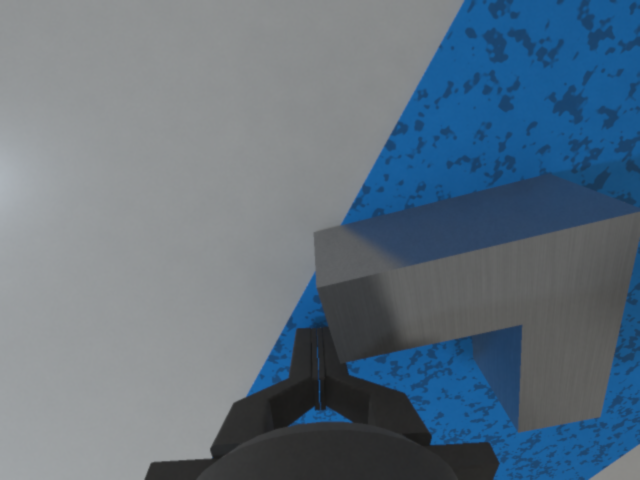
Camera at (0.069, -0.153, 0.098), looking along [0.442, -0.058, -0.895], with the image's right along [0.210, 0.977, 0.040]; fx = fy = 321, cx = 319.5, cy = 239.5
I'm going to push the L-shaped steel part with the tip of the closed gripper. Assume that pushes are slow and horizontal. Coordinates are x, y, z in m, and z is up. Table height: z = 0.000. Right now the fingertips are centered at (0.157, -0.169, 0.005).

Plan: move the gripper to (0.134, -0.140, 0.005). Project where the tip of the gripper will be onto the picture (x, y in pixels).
(385, 278)

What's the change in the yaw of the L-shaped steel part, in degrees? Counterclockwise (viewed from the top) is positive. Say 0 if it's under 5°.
-16

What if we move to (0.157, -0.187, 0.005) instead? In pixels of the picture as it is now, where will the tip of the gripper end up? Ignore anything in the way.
(271, 352)

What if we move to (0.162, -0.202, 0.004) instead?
(238, 366)
